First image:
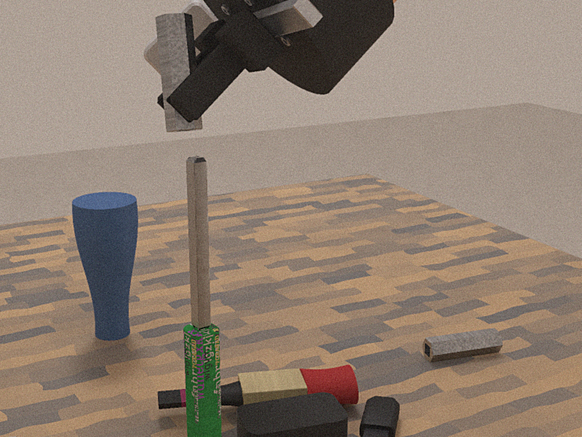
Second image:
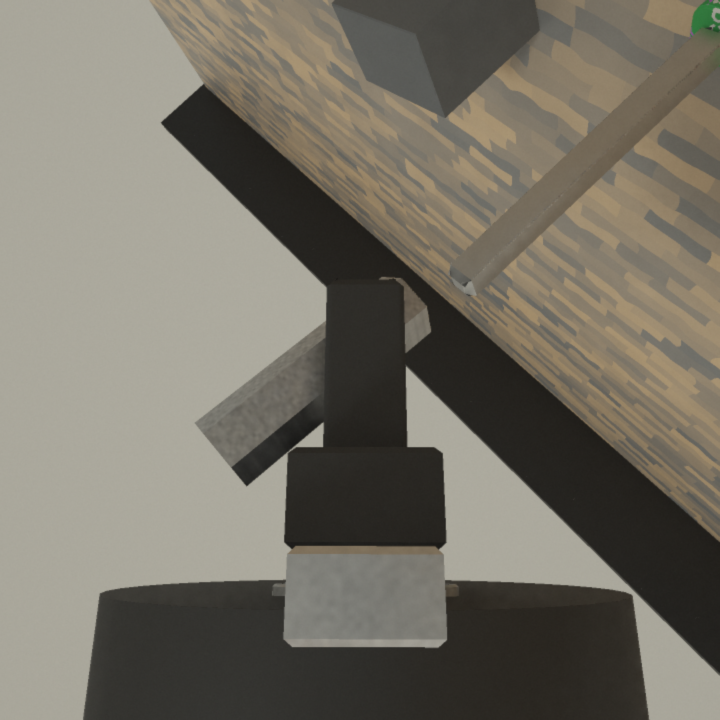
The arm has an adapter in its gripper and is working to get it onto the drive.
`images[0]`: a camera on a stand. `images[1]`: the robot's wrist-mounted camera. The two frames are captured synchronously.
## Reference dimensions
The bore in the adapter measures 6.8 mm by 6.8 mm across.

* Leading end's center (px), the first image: (184, 130)
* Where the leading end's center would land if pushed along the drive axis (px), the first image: (185, 156)
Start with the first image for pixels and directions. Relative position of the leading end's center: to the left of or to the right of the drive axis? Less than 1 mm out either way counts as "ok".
Left
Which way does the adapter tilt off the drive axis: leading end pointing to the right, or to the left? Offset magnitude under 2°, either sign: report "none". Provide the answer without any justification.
Right
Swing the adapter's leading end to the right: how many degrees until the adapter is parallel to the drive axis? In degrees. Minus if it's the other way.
-4
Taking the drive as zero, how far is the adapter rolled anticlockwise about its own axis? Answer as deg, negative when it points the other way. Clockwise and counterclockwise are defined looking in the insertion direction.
3
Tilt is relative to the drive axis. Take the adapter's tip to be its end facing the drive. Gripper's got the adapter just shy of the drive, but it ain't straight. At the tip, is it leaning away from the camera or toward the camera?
Toward
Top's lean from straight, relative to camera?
14° away from the camera.
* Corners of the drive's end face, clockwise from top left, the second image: (446, 271), (464, 285), (469, 298), (452, 284)
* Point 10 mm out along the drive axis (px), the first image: (195, 133)
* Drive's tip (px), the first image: (196, 157)
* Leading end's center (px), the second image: (407, 303)
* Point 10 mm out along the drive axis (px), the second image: (422, 318)
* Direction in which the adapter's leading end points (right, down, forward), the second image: [0.74, -0.61, 0.28]
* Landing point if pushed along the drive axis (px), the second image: (445, 267)
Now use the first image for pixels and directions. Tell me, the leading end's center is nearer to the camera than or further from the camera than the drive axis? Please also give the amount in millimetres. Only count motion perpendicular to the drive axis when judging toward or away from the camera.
2.5 mm further
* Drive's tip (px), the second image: (458, 285)
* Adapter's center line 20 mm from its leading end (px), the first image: (179, 81)
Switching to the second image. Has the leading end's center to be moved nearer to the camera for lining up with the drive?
No
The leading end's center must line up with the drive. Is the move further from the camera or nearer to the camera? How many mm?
2.5 mm further
